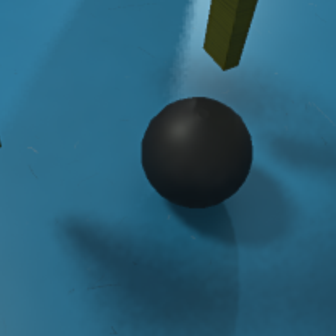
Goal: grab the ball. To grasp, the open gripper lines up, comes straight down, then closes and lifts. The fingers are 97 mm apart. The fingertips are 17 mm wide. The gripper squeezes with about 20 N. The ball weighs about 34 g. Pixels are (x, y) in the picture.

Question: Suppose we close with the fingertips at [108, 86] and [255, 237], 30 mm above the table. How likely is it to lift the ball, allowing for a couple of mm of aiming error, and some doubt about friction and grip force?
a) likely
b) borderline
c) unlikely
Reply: b
